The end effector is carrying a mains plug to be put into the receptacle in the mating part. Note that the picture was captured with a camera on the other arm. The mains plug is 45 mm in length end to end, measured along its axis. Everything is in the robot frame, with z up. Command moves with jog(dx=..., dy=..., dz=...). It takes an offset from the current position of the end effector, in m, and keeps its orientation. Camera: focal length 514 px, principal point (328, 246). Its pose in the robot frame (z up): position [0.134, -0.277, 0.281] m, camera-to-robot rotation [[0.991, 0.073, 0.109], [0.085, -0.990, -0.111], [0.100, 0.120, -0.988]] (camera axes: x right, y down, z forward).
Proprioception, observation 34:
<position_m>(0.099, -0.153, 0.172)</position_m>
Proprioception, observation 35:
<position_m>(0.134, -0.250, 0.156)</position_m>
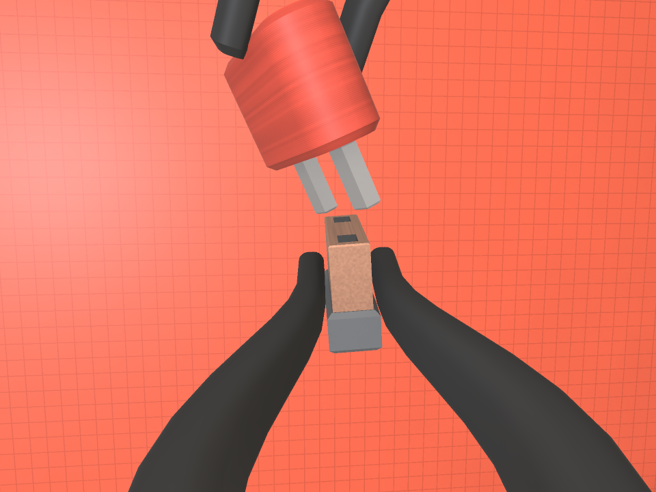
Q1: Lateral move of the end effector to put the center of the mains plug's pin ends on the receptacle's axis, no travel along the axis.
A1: jog(dx=0.000, dy=0.001, dz=-0.004)

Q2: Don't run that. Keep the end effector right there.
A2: jog(dx=0.000, dy=0.000, dz=0.000)

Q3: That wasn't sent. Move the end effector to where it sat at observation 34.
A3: jog(dx=-0.035, dy=0.097, dz=0.016)
